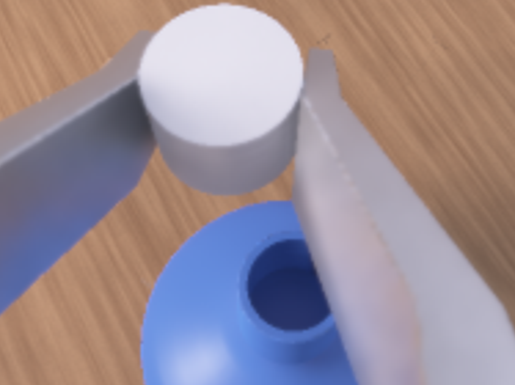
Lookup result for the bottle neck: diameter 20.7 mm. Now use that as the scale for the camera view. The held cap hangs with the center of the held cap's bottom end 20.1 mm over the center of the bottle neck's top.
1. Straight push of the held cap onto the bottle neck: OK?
Not yet. Tilt the held cap's top 2° right and 2° to the far side, pivoting on its lower end. Move the held cap 1.2 cm right and 2.0 cm to the near side. Then guide it straight on.
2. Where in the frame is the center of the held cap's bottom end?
(229, 129)
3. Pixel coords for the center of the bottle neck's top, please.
(294, 283)
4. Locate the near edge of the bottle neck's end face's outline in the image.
(293, 340)
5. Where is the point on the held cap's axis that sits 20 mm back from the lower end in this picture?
(222, 72)
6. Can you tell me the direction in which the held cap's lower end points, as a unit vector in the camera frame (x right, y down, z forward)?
[-0.08, 0.48, 0.87]
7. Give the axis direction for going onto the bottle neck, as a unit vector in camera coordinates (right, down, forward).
[-0.12, 0.51, 0.85]
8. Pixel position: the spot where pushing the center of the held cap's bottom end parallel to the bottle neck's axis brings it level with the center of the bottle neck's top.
(231, 177)
